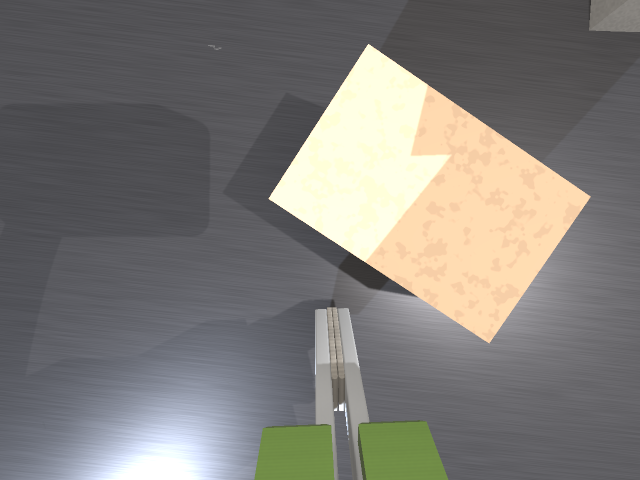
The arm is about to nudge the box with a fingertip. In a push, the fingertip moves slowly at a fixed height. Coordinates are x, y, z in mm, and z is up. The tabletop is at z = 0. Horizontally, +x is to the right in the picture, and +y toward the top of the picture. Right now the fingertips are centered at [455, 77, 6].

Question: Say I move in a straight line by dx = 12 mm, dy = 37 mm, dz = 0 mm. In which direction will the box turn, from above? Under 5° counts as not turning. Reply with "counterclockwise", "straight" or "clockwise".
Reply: clockwise

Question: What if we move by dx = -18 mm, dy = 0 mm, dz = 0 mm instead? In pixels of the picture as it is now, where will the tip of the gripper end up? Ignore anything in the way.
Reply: [286, 321]

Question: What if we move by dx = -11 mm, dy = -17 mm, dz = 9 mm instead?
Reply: [302, 375]

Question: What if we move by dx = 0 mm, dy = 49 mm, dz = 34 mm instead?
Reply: [338, 182]

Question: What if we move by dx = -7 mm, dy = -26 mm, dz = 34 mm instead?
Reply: [311, 457]

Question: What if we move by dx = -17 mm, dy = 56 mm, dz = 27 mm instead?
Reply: [276, 162]
